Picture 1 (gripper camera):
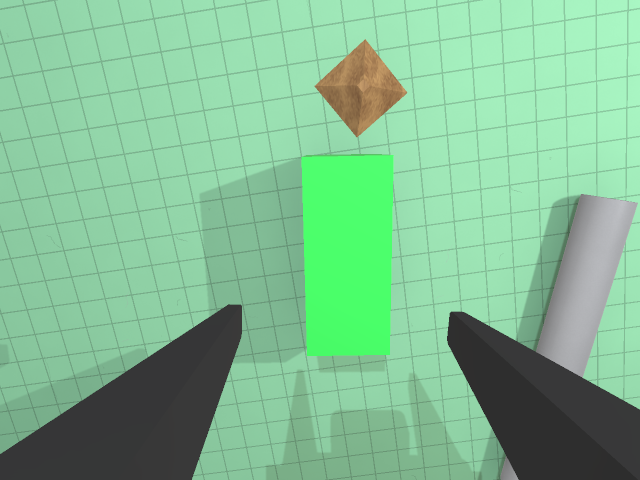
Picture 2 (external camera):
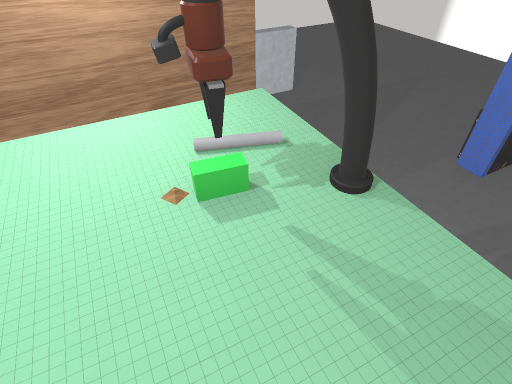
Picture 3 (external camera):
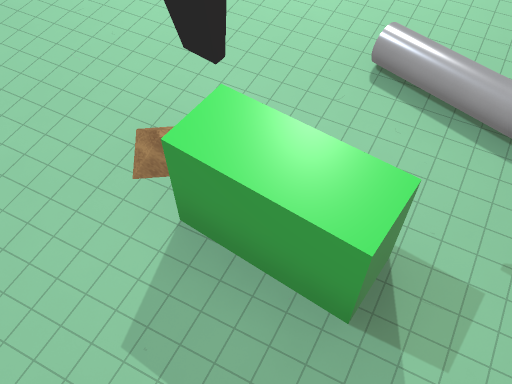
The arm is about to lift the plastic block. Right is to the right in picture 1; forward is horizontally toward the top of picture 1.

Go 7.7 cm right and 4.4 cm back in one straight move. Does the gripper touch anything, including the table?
No
